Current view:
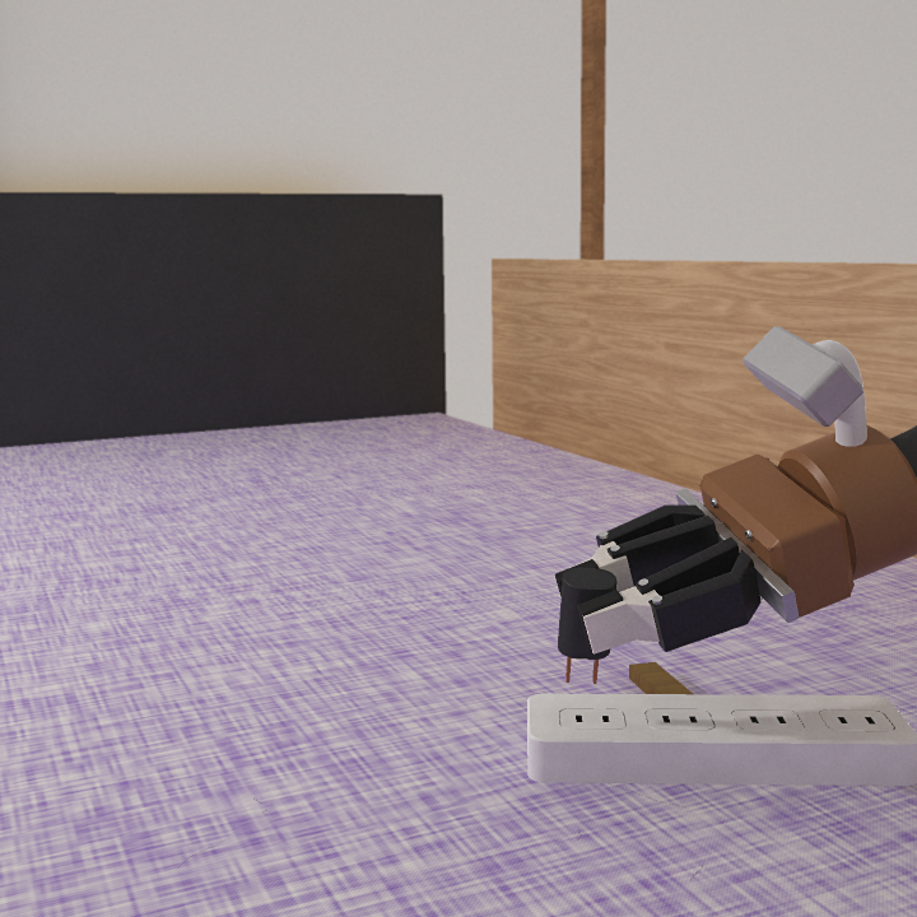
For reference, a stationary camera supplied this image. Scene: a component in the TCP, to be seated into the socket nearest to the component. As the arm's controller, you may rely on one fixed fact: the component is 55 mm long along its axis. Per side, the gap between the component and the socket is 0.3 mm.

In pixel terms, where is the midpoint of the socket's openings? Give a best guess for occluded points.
(592, 718)

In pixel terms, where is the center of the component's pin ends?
(581, 680)

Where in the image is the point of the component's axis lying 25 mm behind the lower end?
(584, 634)

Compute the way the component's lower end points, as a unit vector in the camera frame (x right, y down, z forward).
[-0.03, 0.92, 0.39]

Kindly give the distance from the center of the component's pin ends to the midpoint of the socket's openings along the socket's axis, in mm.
20.8 mm

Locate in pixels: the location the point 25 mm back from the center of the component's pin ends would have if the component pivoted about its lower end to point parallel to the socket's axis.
(581, 629)

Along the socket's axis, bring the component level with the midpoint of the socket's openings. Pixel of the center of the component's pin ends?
(580, 721)

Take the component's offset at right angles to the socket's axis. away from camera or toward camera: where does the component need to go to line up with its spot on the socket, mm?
away from camera, 4.0 mm

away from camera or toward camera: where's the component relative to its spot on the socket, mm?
toward camera, 4.0 mm

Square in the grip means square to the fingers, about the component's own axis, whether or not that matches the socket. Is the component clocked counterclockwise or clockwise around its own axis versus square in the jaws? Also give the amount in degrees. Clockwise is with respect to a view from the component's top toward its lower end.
Clockwise, 17°

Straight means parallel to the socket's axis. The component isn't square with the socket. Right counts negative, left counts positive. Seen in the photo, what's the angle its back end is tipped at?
-4°

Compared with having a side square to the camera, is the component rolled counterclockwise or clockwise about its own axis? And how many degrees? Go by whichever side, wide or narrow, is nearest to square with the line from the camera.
Counterclockwise, 6°

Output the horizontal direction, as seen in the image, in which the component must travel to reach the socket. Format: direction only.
right

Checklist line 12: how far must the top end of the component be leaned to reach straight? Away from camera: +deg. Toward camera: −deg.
12°
